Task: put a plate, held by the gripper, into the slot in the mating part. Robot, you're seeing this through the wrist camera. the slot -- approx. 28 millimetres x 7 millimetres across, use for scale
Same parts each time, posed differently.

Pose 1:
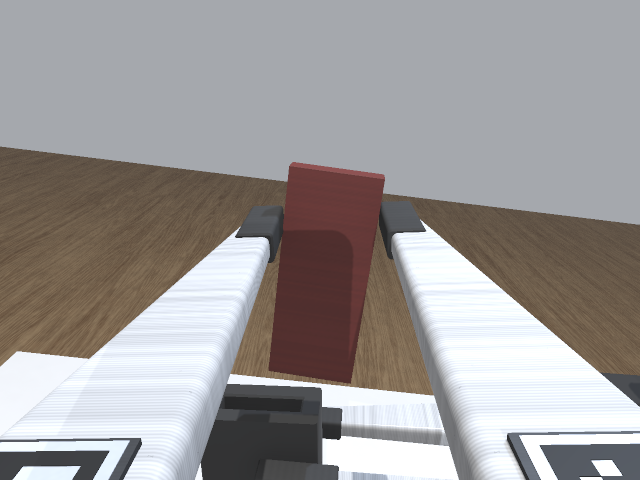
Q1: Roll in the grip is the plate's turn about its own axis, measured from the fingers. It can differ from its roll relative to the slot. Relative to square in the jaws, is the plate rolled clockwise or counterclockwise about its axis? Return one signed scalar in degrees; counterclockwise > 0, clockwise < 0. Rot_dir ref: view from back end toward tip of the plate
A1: -3
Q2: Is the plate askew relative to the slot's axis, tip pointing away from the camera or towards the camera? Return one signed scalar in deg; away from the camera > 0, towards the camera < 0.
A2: 1
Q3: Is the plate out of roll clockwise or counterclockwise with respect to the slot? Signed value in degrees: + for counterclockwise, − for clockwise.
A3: 0
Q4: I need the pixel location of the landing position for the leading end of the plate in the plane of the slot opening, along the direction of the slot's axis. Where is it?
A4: (311,406)

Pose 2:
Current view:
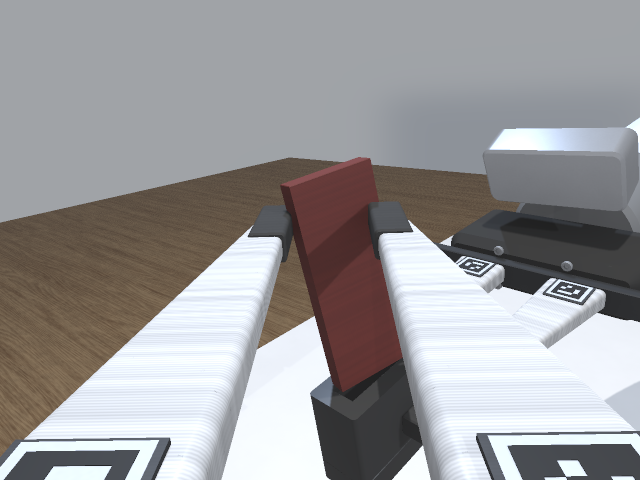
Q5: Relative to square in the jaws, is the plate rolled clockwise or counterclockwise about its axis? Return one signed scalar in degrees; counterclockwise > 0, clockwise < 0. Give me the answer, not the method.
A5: 32
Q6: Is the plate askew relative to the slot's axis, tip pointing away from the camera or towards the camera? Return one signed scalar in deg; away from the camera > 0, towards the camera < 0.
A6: -4
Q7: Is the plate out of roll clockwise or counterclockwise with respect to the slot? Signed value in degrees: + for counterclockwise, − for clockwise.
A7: -14
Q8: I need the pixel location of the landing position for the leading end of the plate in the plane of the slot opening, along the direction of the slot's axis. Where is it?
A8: (371,371)

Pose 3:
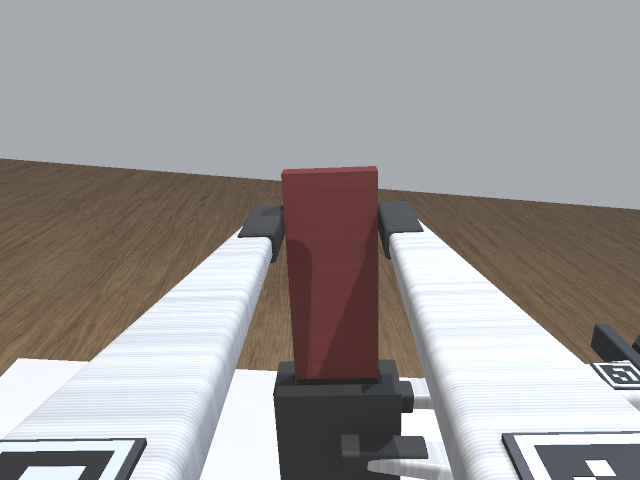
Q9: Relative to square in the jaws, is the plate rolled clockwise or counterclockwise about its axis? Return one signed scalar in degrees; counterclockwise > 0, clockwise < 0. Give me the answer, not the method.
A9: 0
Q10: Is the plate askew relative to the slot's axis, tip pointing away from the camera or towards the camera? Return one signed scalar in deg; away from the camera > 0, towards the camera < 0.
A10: 0
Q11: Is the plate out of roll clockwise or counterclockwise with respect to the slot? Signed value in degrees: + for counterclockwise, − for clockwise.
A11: 0
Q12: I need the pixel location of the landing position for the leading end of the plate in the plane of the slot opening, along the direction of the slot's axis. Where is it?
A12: (337,376)

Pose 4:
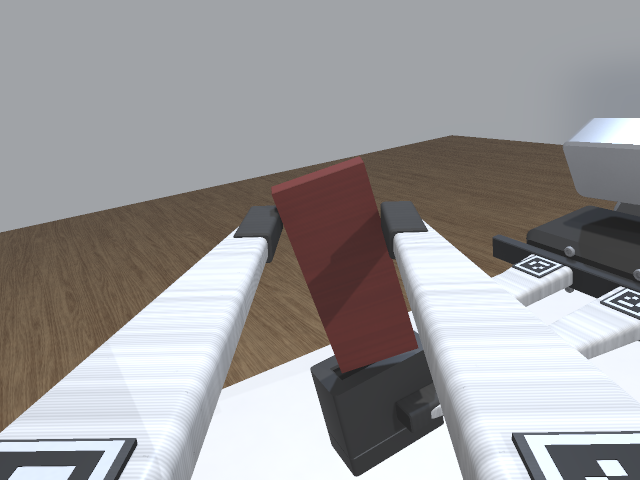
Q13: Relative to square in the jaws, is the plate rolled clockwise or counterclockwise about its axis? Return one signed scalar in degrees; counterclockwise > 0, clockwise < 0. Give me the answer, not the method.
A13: 8
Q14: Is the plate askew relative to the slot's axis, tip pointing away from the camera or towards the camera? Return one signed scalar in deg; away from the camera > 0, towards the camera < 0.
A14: 3
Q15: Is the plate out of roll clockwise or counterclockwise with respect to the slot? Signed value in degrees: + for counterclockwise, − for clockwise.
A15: -21
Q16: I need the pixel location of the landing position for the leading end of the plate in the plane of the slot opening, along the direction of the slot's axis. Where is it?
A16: (380,365)

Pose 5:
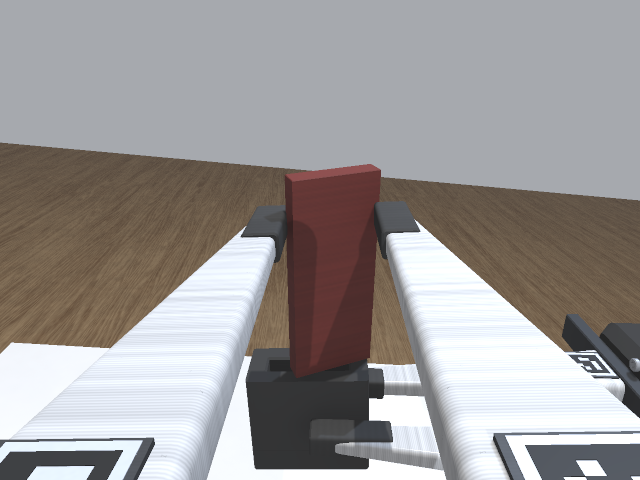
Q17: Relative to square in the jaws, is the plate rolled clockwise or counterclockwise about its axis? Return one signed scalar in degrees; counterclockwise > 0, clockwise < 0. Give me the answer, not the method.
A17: 24
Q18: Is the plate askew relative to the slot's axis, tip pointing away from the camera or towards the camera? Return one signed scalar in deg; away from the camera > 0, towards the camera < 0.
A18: 5
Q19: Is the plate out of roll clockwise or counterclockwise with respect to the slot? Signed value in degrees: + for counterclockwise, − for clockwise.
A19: 24
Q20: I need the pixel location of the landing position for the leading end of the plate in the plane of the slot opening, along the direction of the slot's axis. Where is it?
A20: (330,363)

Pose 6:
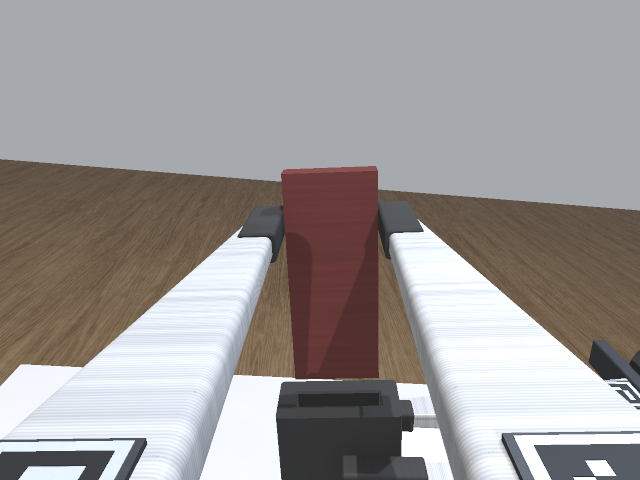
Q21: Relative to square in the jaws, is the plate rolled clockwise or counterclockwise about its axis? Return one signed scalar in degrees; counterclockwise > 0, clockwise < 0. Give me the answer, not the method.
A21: 0
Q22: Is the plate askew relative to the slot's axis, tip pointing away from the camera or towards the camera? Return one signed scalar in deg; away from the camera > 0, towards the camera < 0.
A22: 0
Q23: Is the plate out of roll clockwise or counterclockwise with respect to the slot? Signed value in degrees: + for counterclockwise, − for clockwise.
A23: 0
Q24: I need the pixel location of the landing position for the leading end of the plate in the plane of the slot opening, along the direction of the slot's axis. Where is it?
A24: (337,398)

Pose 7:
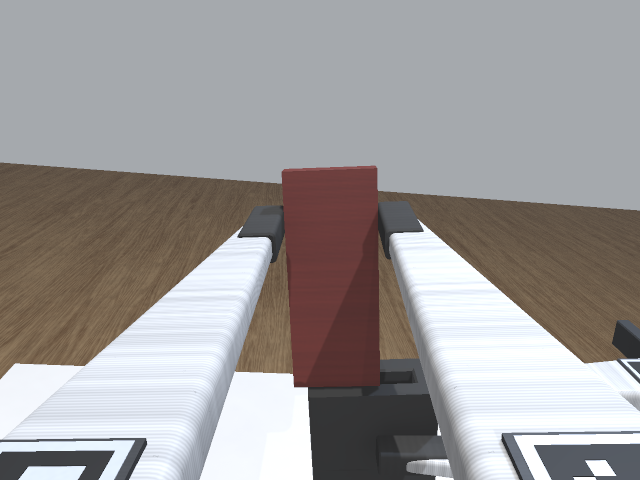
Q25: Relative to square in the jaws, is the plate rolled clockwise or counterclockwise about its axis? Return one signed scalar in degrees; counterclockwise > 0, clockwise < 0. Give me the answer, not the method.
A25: 0
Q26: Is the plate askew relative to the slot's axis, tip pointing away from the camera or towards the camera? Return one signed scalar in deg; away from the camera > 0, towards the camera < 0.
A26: -6
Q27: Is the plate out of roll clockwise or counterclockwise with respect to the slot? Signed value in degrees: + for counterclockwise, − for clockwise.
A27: -1
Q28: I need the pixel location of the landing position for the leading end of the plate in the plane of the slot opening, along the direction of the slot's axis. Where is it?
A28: (336,383)

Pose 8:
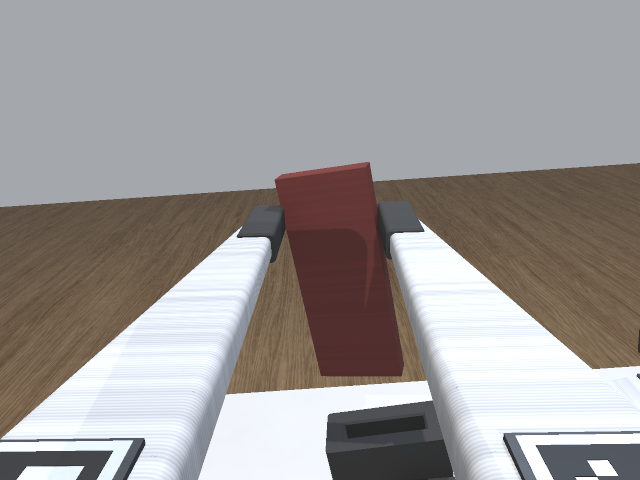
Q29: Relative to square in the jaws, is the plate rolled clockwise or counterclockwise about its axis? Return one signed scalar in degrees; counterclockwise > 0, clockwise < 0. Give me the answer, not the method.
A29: -15
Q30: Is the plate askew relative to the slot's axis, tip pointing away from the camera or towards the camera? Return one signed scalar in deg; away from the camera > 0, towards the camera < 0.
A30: 0
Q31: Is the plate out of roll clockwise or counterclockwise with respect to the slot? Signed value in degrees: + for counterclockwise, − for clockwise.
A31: -13
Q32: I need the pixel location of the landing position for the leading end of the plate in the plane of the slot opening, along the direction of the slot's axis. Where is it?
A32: (373,428)
